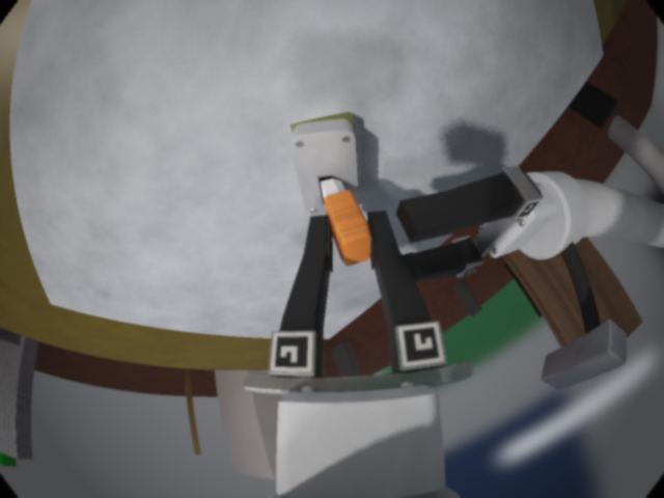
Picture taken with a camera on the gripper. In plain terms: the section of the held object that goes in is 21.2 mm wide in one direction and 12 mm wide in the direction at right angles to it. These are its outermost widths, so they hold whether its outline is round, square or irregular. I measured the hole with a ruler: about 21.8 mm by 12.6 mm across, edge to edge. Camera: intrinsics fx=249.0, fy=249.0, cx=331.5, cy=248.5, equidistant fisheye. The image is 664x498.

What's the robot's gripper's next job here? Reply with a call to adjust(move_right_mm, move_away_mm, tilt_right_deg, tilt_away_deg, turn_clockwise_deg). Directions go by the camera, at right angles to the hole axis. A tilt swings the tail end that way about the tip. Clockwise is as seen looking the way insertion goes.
adjust(-0.8, 2.0, -15, -4, 0)

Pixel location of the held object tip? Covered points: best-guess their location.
[332, 191]

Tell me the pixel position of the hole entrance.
[330, 190]

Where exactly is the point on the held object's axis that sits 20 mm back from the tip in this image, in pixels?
[341, 214]

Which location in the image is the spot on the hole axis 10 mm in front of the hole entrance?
[331, 200]

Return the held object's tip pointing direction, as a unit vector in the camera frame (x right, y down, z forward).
[-0.27, -0.79, 0.55]

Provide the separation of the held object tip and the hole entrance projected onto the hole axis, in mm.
4 mm

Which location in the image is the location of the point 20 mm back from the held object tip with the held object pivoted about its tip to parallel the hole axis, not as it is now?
[332, 213]

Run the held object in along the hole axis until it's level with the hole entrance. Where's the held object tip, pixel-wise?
[332, 187]

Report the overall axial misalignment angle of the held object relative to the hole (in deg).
16°
